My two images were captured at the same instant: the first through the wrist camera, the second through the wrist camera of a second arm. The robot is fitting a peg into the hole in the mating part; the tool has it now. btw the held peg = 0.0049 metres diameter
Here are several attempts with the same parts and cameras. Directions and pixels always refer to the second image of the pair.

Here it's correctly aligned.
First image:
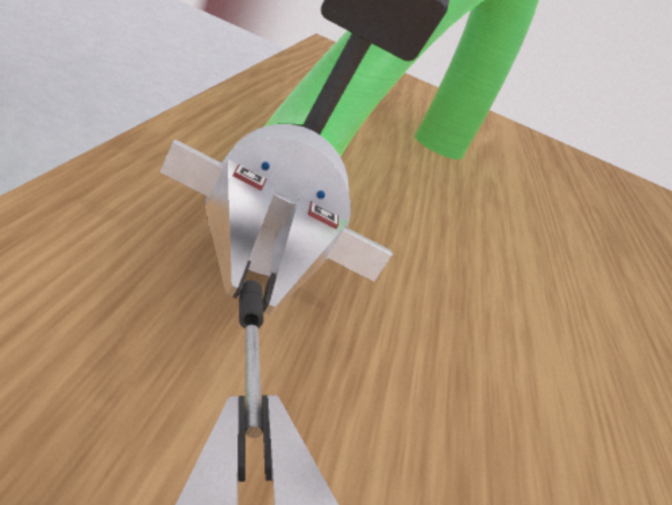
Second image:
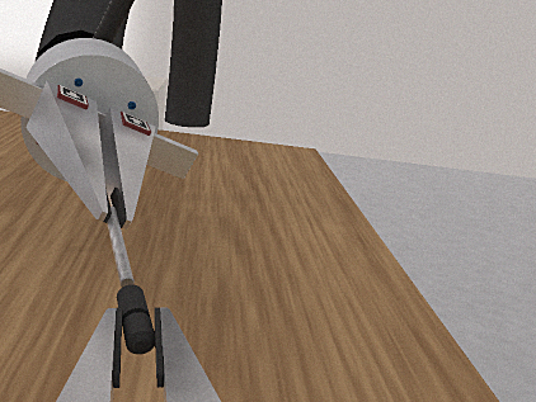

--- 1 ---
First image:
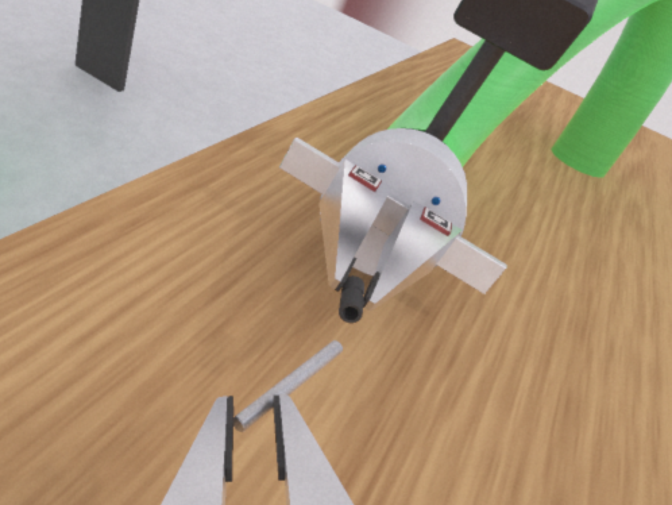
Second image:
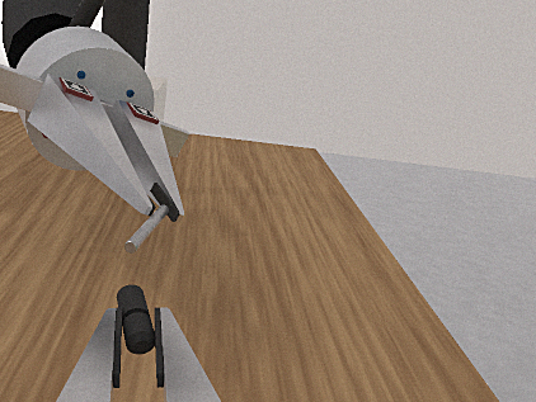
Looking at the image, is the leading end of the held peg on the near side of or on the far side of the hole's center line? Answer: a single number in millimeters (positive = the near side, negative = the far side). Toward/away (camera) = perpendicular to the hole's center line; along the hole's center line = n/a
0.1

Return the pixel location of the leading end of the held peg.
(130, 247)

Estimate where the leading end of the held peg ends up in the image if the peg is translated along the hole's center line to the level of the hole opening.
(142, 291)

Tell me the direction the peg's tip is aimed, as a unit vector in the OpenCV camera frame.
[-0.30, 0.22, -0.93]

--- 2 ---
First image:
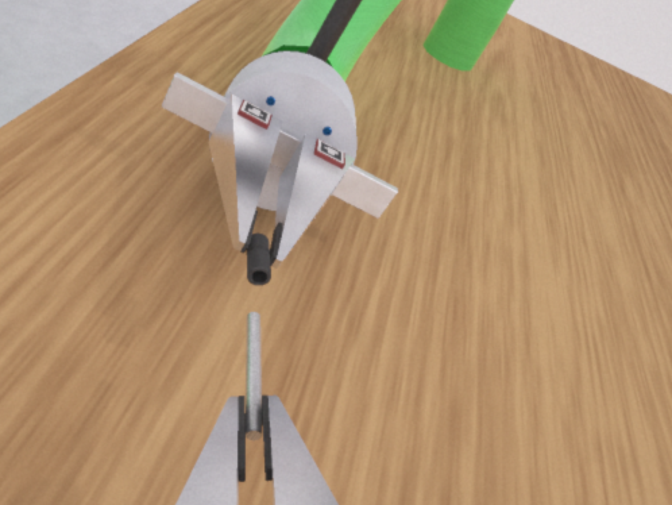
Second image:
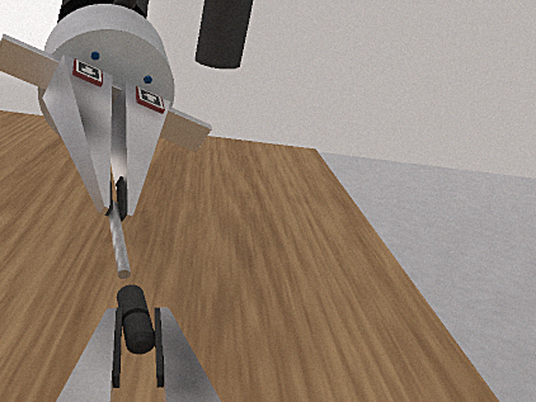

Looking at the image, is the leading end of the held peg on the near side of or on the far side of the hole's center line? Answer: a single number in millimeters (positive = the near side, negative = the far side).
-4.5

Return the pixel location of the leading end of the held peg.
(124, 274)

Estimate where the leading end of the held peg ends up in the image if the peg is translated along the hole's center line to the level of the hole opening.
(131, 305)

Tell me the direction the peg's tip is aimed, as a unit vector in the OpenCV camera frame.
[0.13, 0.45, -0.88]
